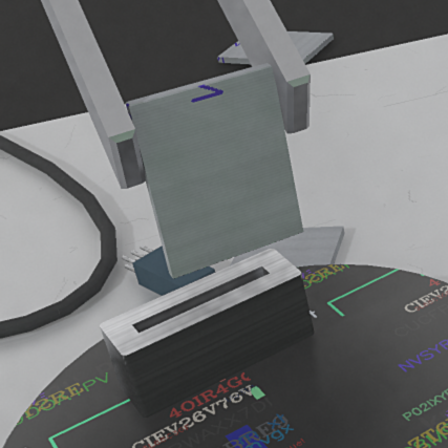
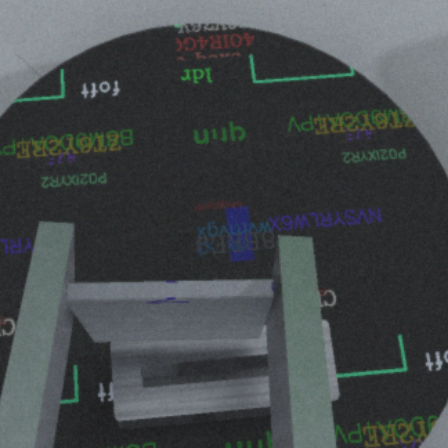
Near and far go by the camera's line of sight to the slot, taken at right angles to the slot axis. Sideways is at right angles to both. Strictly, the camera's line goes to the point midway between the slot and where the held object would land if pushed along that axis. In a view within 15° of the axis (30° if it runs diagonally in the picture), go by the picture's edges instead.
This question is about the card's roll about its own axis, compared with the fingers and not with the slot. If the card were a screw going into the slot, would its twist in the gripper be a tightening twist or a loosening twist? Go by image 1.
It would be a loosening twist of 4 degrees.
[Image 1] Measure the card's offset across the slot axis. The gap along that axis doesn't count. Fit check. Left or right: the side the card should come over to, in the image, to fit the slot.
Left
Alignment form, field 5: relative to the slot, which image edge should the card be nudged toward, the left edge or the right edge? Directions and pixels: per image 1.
Left edge
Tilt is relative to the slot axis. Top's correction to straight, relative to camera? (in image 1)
2° toward the camera.
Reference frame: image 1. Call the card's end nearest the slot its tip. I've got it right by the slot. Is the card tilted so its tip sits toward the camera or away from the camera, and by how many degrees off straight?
Tip toward the camera, 2°
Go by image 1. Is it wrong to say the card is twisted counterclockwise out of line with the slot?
Yes
